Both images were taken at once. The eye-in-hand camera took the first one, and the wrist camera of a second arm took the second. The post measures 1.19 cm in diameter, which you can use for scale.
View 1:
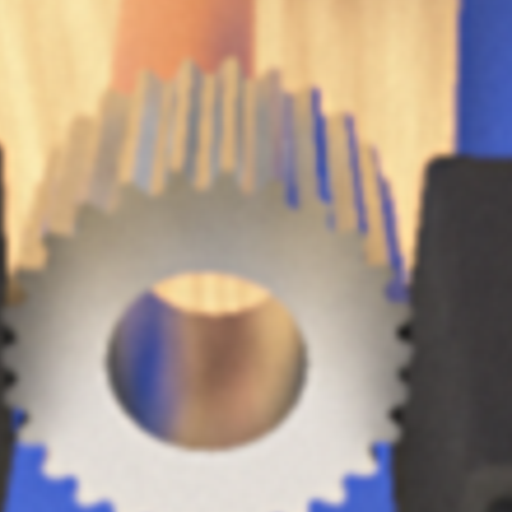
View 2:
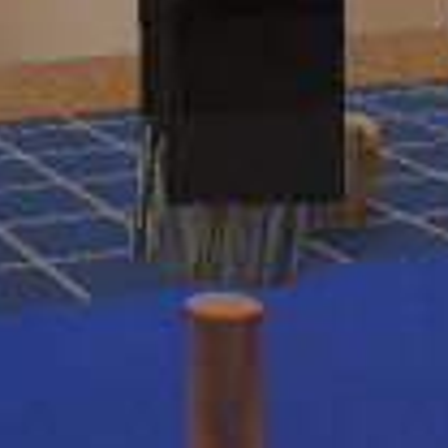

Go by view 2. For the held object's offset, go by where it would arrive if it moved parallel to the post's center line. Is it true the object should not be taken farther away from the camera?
No
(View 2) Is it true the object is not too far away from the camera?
Yes
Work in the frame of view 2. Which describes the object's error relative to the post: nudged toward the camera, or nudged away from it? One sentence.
It's nudged toward the camera.
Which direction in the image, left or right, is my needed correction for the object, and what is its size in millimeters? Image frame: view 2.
Right, 2 mm
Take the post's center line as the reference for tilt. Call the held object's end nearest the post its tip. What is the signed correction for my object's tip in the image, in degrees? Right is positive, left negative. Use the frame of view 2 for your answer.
8°
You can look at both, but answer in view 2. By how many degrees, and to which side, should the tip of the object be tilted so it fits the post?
8° to the right
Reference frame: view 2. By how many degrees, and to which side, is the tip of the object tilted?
8° to the left
